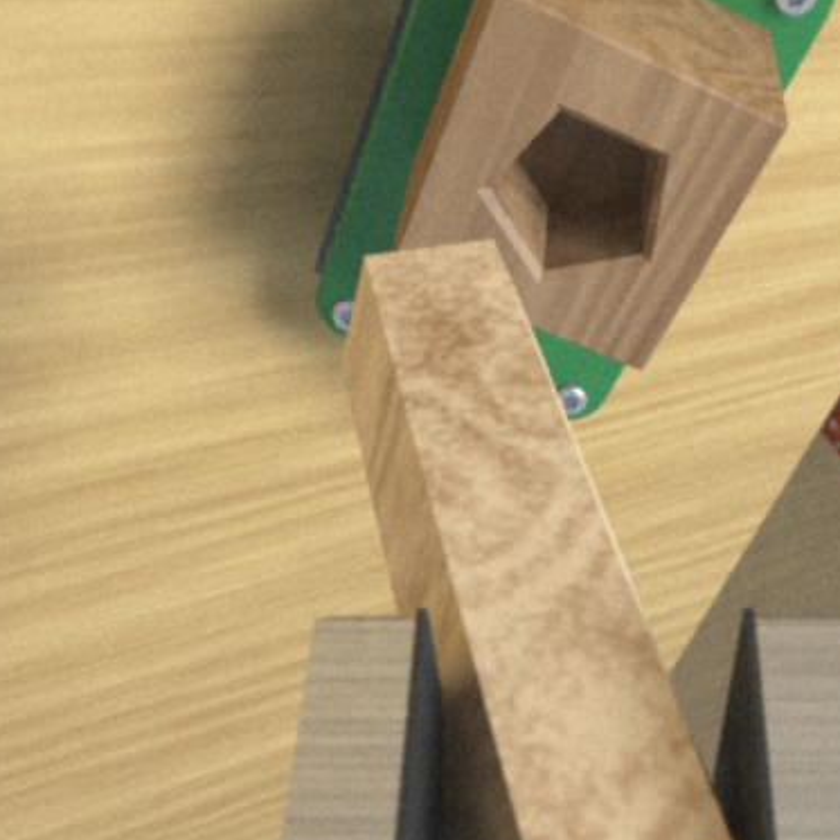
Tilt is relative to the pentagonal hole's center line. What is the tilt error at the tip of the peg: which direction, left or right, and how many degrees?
Left, 16°

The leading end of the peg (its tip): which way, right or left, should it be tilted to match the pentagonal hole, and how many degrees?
Right, 16°

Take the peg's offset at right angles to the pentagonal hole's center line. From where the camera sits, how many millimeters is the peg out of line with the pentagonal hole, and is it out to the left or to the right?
13.1 mm, to the left

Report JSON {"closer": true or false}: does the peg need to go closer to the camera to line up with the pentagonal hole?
{"closer": false}

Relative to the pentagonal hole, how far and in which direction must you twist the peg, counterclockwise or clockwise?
Twist it 24° clockwise.

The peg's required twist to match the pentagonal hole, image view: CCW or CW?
CW

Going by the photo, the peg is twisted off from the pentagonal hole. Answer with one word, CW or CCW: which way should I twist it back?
CW
